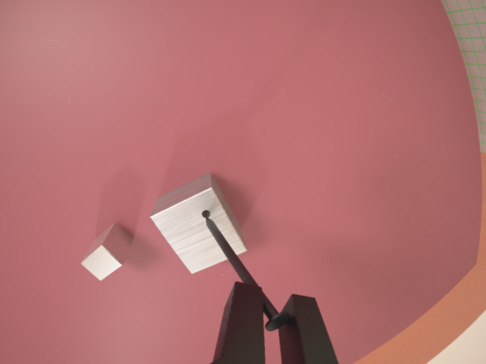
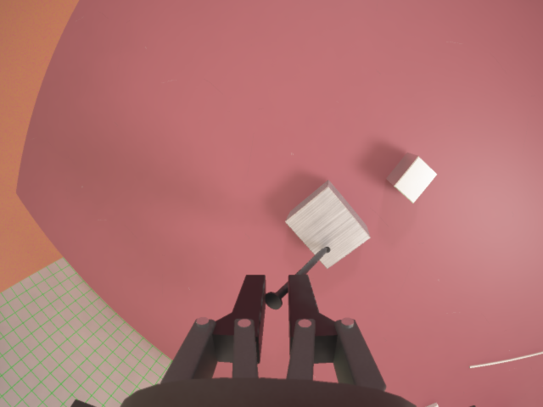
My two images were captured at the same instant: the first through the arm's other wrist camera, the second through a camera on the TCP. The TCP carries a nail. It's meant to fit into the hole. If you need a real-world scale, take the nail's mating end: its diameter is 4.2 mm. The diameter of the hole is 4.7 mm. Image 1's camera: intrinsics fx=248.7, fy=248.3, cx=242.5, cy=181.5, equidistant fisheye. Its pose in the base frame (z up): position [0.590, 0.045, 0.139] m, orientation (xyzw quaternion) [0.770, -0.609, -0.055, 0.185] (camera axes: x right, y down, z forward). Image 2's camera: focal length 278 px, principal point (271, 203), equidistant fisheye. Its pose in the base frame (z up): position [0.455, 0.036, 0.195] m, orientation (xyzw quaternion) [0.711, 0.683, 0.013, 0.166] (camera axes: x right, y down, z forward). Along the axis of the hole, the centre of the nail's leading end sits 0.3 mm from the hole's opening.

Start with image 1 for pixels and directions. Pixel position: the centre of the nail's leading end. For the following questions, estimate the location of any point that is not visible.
(206, 217)
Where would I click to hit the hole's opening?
(206, 214)
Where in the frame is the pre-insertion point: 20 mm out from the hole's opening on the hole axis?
(206, 235)
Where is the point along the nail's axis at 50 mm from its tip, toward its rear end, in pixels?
(251, 285)
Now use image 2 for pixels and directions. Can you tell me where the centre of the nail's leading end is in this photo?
(326, 247)
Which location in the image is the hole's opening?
(326, 249)
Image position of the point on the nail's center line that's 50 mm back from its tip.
(291, 283)
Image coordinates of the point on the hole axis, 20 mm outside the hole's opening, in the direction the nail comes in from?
(326, 263)
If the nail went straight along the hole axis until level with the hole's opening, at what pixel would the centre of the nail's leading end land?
(326, 247)
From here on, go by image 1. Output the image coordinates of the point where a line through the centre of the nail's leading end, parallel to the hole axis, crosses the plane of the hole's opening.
(206, 216)
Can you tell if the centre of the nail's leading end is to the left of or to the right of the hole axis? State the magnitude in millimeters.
Left, 0.2 mm
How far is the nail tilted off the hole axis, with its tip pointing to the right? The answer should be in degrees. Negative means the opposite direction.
-18.8
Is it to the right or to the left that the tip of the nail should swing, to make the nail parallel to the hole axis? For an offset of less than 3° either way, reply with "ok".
Right
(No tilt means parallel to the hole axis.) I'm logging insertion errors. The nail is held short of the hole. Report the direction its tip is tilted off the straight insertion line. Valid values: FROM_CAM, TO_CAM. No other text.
TO_CAM
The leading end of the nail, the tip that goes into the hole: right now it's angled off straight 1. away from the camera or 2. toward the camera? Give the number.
2
